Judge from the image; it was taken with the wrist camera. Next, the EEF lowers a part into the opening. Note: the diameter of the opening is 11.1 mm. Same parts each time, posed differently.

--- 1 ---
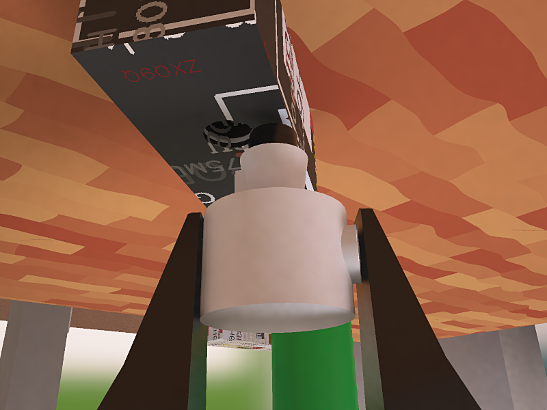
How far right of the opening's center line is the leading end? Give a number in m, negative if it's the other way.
0.009
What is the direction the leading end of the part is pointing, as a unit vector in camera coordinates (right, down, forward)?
[-0.02, -0.91, 0.41]

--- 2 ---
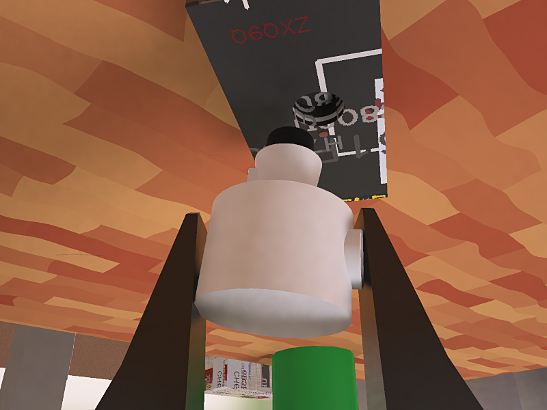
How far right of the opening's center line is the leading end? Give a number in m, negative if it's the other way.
-0.006
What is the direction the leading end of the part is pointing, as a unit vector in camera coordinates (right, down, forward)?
[0.10, -0.86, 0.49]

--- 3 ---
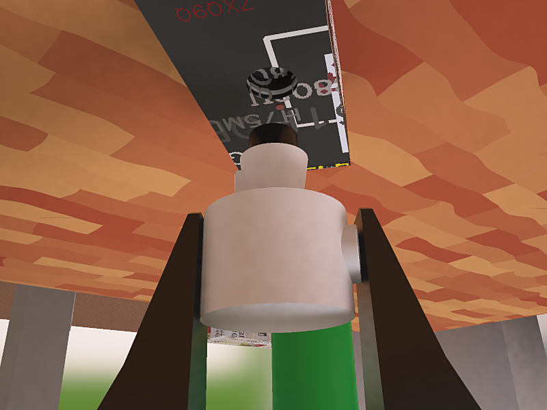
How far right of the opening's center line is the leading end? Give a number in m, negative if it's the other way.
0.000
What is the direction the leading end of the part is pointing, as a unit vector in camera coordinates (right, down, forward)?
[-0.02, -0.91, 0.41]

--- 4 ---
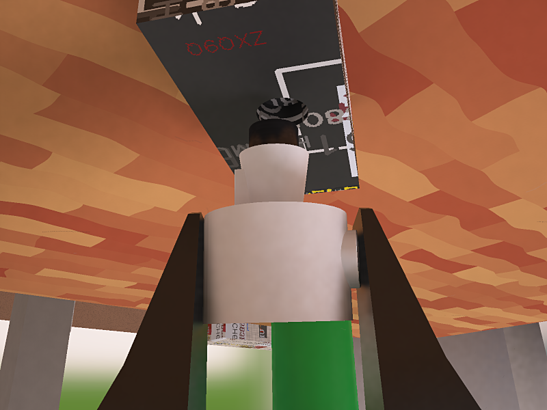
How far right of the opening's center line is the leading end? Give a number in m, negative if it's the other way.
-0.002
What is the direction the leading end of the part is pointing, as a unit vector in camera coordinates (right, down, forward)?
[-0.02, -0.97, 0.24]

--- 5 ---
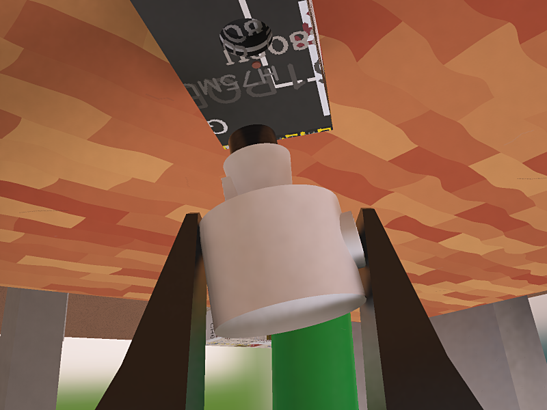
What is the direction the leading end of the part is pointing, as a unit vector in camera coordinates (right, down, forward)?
[-0.20, -0.89, 0.40]

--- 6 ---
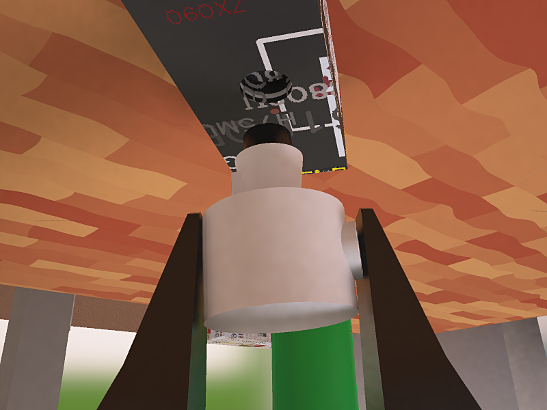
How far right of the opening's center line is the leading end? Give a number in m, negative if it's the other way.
0.000
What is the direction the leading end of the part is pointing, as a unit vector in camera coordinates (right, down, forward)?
[-0.08, -0.91, 0.40]

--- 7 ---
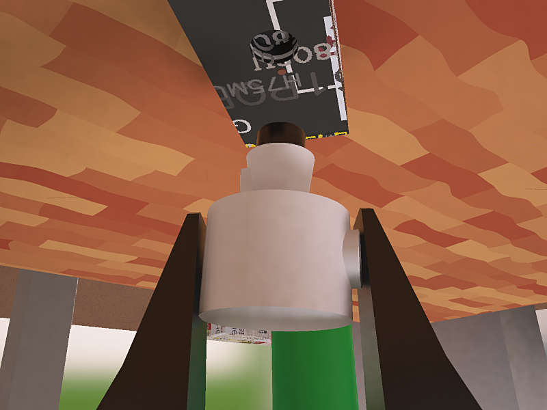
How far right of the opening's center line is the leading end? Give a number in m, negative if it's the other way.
0.001
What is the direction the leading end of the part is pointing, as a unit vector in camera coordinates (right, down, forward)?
[0.03, -0.93, 0.38]

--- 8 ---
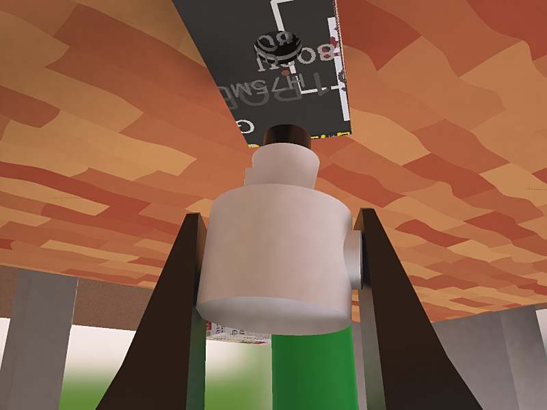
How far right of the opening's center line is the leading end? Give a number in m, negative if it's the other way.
0.001
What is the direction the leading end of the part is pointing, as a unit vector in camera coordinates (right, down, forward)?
[0.08, -0.89, 0.44]
